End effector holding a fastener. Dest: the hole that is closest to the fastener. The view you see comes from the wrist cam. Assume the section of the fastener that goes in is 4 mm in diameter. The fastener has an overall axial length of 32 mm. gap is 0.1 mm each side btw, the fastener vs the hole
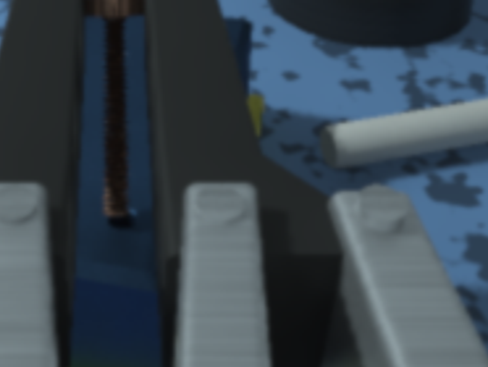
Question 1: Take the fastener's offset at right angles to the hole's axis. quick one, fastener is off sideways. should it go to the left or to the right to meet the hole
to the right
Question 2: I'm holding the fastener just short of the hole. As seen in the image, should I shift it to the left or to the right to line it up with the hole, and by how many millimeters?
To the right, 0.8 mm
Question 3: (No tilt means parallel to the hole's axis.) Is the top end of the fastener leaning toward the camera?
No
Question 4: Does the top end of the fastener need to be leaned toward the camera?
Yes
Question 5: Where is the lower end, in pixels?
(116, 213)
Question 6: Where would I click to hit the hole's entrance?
(122, 218)
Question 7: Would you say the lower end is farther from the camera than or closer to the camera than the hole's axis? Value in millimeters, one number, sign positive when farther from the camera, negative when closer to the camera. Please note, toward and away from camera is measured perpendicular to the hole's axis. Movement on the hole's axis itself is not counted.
-1.1
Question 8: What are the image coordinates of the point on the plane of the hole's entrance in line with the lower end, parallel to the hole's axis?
(117, 223)
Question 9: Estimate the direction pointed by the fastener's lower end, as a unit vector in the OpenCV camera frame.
[0.01, 1.00, -0.01]
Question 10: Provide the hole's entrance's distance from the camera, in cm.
13.3 cm
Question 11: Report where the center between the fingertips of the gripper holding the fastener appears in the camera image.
(114, 9)
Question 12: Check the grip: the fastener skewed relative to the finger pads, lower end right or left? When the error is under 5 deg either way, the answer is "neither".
neither
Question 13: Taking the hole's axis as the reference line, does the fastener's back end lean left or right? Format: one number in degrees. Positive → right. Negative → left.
1
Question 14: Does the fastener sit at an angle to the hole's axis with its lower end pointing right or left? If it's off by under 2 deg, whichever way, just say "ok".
ok
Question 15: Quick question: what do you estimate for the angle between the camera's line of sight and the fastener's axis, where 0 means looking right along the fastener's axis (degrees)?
78
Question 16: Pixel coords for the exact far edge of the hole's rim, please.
(121, 208)
